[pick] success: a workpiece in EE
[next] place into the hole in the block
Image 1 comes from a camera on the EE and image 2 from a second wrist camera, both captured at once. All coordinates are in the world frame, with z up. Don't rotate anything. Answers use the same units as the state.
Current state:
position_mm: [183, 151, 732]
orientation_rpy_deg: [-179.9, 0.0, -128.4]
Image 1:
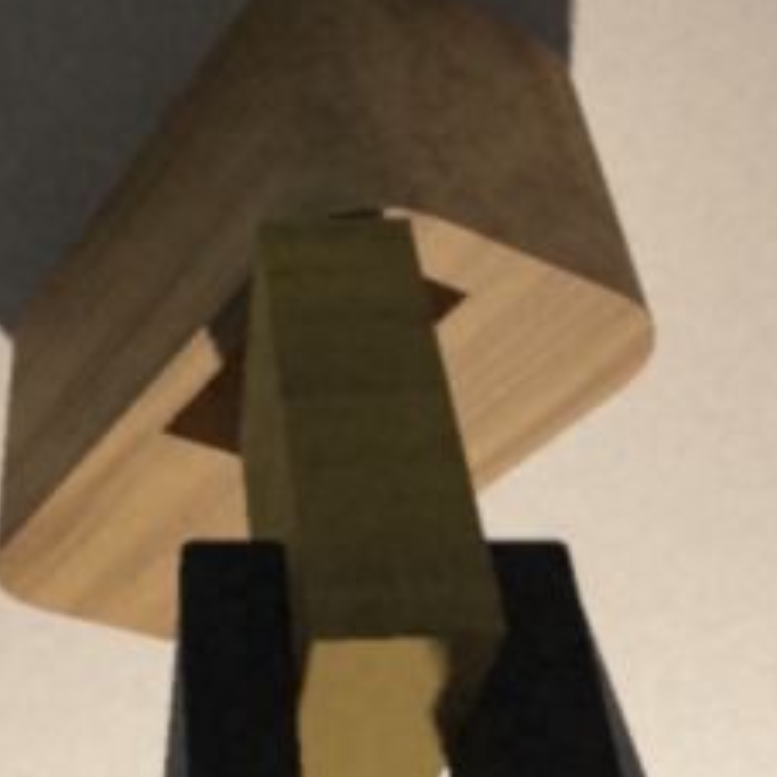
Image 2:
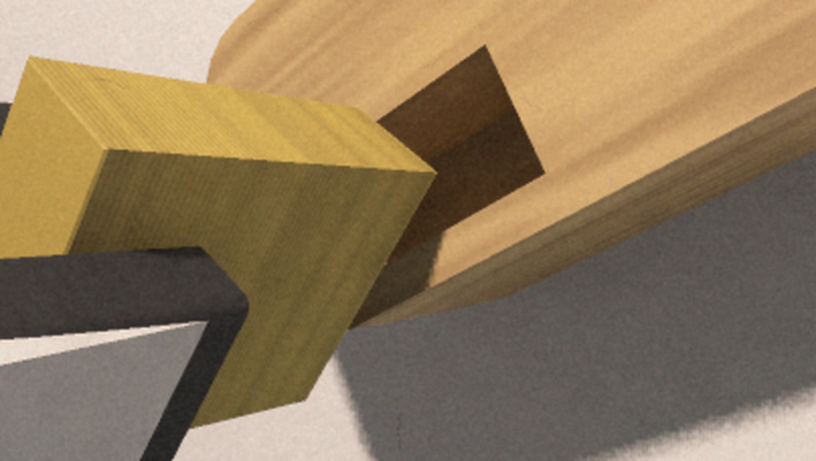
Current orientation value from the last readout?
[-179.9, 0.0, -128.4]
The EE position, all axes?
[183, 151, 732]
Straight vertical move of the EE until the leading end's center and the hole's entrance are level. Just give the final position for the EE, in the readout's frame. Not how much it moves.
[183, 151, 728]
